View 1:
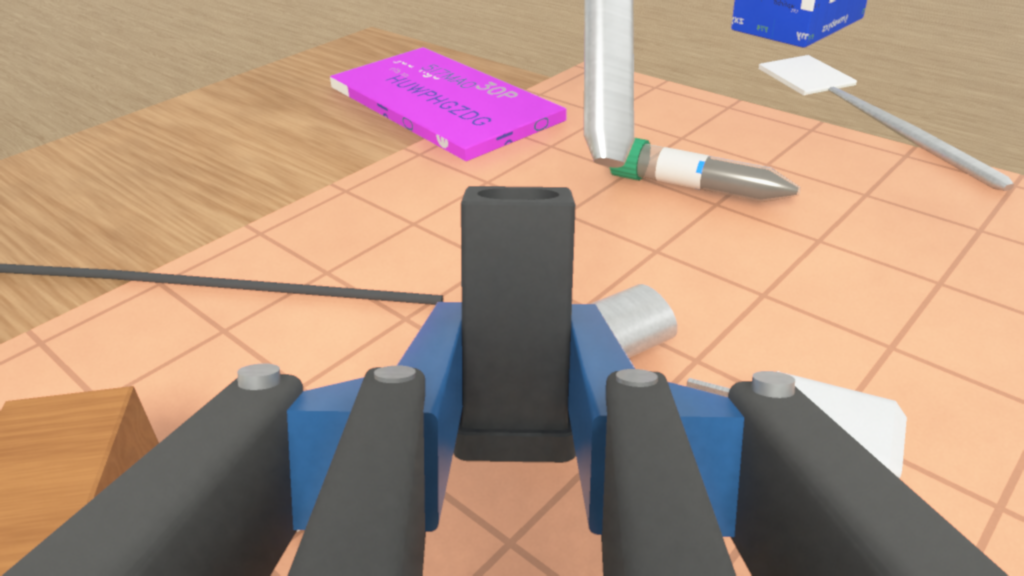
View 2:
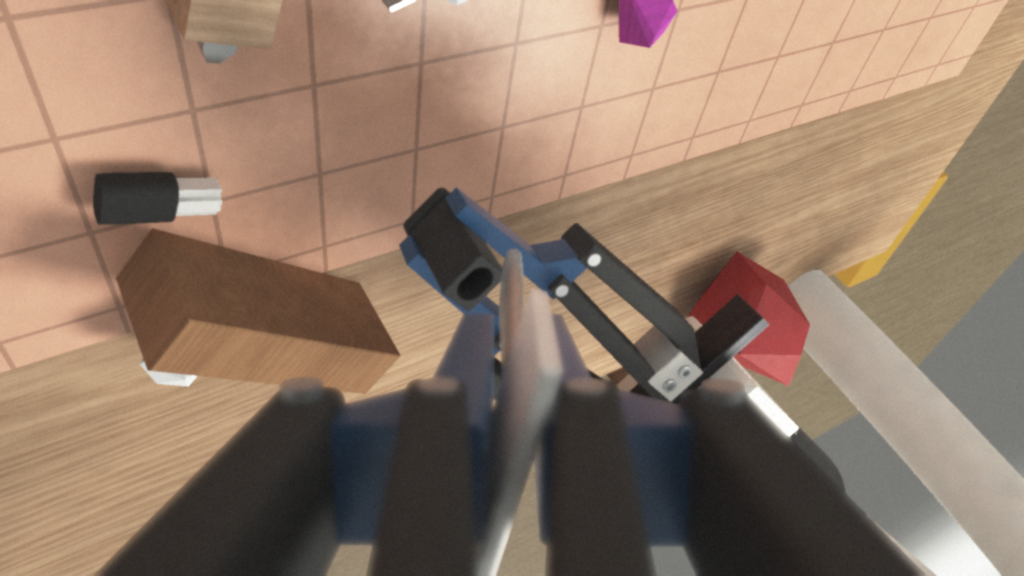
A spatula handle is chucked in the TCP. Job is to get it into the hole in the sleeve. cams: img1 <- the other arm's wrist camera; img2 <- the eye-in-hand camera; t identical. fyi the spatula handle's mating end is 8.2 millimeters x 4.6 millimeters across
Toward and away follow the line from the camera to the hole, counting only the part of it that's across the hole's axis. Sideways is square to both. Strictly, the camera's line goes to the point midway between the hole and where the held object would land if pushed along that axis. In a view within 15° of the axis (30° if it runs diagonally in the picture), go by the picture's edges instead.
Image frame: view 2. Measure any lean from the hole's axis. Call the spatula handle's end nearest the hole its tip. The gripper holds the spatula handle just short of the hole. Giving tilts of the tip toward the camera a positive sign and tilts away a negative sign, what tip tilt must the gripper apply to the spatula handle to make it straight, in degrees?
+30°
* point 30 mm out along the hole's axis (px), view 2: (510, 344)

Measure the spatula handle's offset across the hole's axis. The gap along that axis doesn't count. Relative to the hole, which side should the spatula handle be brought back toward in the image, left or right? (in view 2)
Left
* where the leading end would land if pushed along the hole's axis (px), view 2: (506, 251)
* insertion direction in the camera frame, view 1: [-0.01, 0.95, 0.31]
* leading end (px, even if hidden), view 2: (511, 260)
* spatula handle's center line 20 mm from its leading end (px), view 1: (608, 41)

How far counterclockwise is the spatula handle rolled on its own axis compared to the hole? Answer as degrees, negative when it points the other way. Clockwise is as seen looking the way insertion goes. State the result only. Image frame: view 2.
+28
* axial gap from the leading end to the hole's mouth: 5 mm

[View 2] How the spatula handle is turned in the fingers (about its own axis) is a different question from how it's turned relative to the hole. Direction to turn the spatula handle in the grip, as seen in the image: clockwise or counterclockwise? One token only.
counterclockwise
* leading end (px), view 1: (609, 162)

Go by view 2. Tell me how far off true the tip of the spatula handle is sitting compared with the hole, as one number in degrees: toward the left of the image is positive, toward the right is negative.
-7°
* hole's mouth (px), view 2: (475, 284)

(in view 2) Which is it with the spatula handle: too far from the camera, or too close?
Too close to the camera, 4 mm.

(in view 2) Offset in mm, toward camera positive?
4 mm
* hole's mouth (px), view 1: (518, 193)
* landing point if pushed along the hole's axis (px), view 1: (607, 194)
